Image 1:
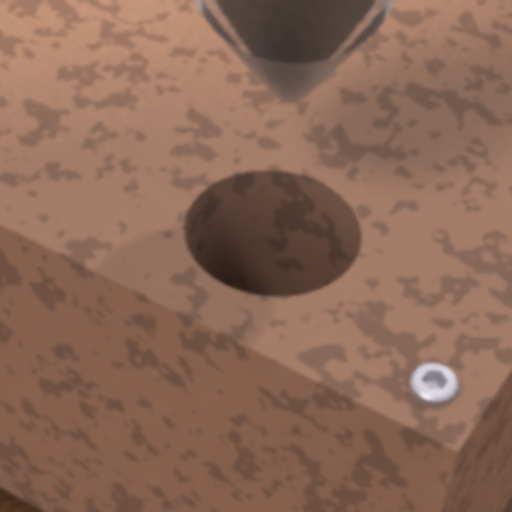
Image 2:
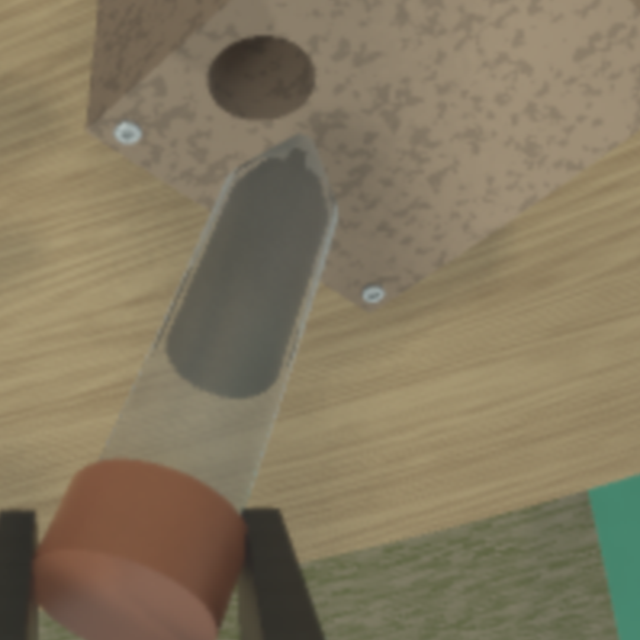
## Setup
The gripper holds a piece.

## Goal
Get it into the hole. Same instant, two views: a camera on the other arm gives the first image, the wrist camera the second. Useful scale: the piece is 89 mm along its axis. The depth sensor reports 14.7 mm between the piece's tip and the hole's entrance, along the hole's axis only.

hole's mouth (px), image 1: [273, 231]
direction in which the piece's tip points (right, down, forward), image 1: [-0.02, 0.33, 0.95]
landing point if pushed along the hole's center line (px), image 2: [294, 88]
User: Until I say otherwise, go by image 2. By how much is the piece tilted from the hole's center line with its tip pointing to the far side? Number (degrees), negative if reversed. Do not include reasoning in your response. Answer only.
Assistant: 8
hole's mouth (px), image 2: [261, 79]
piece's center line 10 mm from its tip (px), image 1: [292, 21]
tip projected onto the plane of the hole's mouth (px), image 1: [281, 191]
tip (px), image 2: [301, 145]
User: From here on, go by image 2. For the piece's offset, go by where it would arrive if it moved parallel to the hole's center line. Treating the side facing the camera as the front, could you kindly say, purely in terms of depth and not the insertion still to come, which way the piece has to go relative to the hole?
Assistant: Toward the front
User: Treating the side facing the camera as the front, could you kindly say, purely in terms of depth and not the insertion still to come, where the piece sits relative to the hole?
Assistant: Behind it
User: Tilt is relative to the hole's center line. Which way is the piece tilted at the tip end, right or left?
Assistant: Right
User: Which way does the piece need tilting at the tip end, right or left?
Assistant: Left
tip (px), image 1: [290, 82]
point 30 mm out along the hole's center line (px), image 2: [271, 202]
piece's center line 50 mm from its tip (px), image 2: [220, 361]
